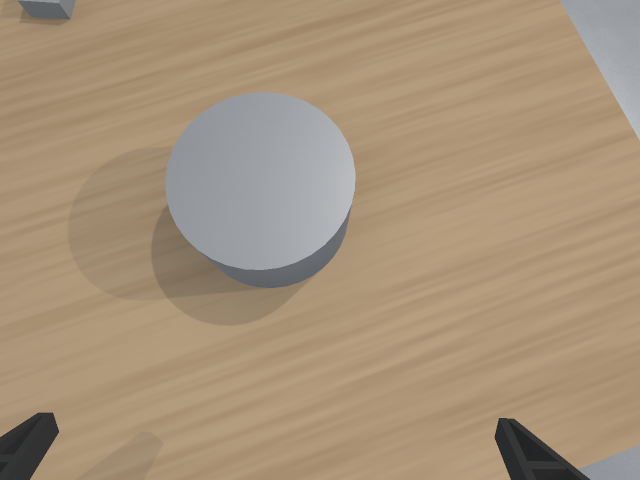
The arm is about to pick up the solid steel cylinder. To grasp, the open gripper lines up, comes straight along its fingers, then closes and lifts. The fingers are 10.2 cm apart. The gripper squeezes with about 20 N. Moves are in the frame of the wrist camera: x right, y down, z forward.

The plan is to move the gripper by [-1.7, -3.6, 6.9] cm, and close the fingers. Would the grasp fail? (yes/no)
yes
